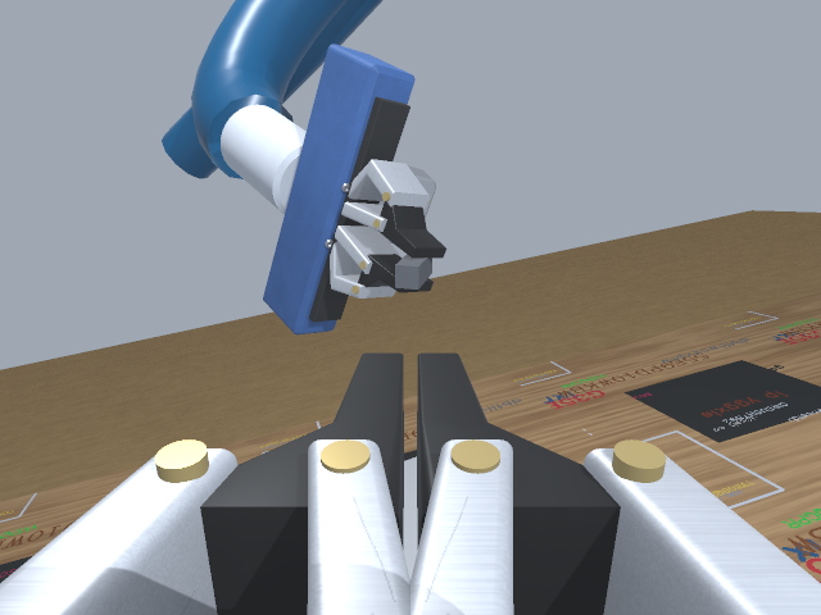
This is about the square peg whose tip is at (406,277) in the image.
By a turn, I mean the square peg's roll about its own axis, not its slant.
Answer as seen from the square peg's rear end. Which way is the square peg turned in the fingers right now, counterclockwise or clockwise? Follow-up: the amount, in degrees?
clockwise, 20 deg

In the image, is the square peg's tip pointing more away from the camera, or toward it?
toward

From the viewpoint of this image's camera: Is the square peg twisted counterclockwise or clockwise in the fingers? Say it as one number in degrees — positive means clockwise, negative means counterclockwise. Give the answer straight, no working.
-20

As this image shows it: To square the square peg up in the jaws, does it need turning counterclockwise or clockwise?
clockwise

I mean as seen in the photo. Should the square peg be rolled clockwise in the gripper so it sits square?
yes
